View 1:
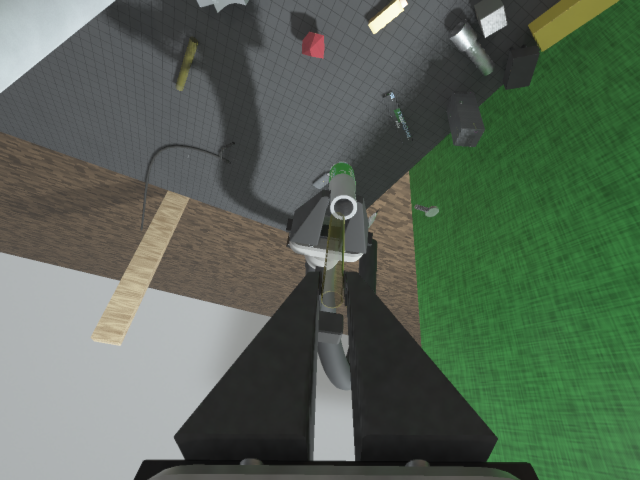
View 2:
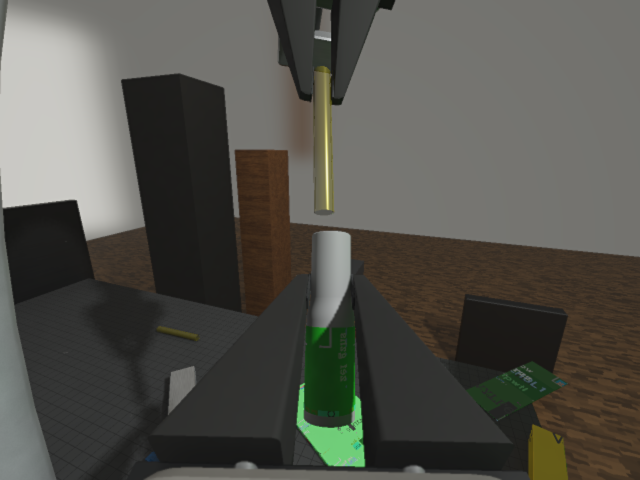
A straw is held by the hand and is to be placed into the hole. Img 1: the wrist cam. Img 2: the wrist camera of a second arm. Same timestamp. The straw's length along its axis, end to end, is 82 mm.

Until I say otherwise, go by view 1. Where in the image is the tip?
(337, 218)
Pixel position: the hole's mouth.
(343, 207)
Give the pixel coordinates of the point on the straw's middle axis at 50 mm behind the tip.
(334, 259)
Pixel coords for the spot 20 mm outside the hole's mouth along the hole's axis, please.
(344, 219)
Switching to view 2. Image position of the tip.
(324, 212)
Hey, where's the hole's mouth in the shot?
(331, 235)
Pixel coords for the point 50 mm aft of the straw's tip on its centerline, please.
(322, 123)
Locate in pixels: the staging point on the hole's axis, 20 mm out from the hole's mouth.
(331, 197)
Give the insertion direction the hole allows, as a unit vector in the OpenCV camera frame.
[-0.01, 0.98, -0.22]
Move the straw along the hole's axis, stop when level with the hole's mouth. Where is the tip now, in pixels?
(323, 233)
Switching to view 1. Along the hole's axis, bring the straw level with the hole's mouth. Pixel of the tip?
(337, 212)
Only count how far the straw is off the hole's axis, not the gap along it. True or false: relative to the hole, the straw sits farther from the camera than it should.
True
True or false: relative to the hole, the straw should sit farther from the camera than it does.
False
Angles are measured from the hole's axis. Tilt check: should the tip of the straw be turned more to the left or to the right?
left
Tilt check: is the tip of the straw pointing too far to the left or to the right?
right
